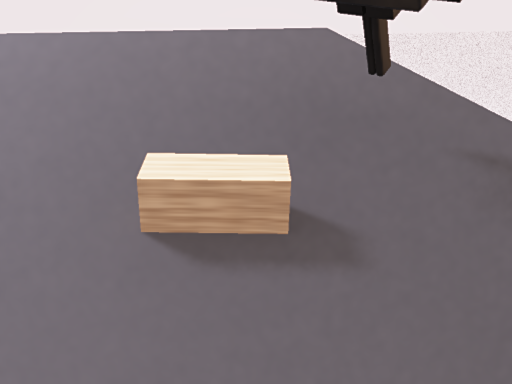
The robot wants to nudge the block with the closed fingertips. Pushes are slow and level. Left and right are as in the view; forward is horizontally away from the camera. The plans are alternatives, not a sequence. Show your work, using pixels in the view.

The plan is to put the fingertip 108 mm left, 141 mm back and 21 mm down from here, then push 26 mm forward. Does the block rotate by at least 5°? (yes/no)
Center of mass: [216, 192]
Path: [148, 219] to [159, 187]
Looking along the push, its line passes 22 mm left of the center of mass.
Pushing on the left turns it clockwise.
Answer: yes

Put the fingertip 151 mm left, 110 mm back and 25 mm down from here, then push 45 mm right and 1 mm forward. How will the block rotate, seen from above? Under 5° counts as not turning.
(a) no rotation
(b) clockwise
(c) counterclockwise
Center of mass: [216, 192]
Path: [55, 189] to [166, 191]
The line of the push goes through the center of mass.
That leaves almost no lever to turn it.
Answer: a

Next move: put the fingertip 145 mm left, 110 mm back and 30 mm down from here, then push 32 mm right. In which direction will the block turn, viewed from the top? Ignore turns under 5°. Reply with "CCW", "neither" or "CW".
Center of mass: [216, 192]
Path: [73, 201] to [152, 202]
The line of the push goes through the center of mass.
That leaves almost no lever to turn it.
Answer: neither

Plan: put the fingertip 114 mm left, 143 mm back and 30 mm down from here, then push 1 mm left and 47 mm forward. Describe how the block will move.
Center of mass: [216, 192]
Path: [131, 244] to [152, 186]
Looking along the push, its line passes 28 mm left of the center of mass.
Pushing on the left turns it clockwise.
Answer: It slides, and turns clockwise by about 40° (seen from above).

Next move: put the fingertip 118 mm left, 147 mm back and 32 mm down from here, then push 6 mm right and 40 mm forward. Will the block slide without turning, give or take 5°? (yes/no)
Center of mass: [216, 192]
Path: [119, 255] to [154, 203]
Looking along the push, its line passes 26 mm left of the center of mass.
Pushing on the left turns it clockwise.
Answer: no

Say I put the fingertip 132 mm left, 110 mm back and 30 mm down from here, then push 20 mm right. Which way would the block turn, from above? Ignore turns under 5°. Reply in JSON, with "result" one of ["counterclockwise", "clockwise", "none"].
Center of mass: [216, 192]
Path: [104, 201] to [153, 202]
The line of the push goes through the center of mass.
That leaves almost no lever to turn it.
Answer: {"result": "none"}
